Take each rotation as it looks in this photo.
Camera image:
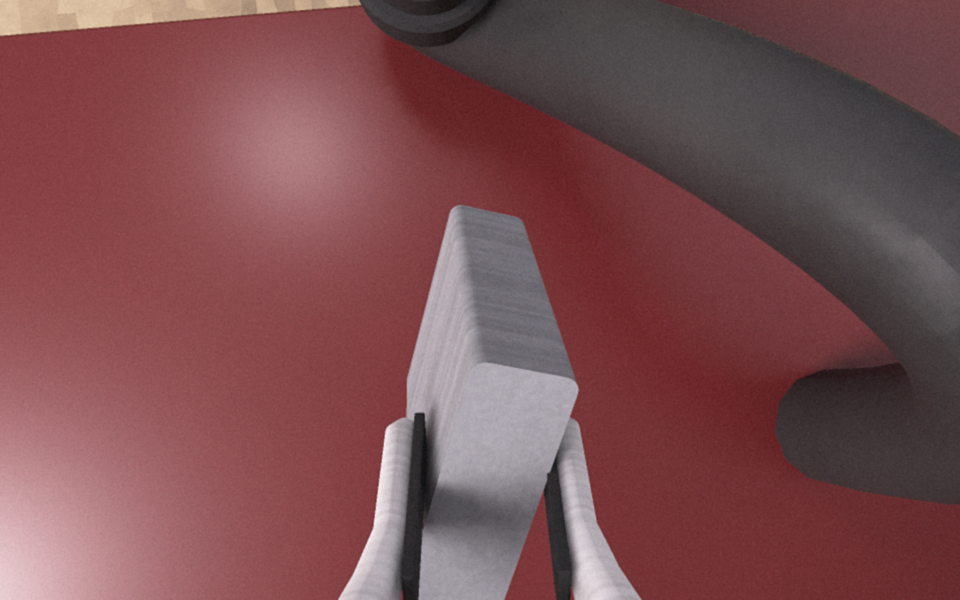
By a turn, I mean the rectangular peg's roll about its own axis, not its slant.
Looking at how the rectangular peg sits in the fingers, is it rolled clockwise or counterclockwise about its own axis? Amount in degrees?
clockwise, 16°
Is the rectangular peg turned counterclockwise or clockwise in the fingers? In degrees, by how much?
clockwise, 16°
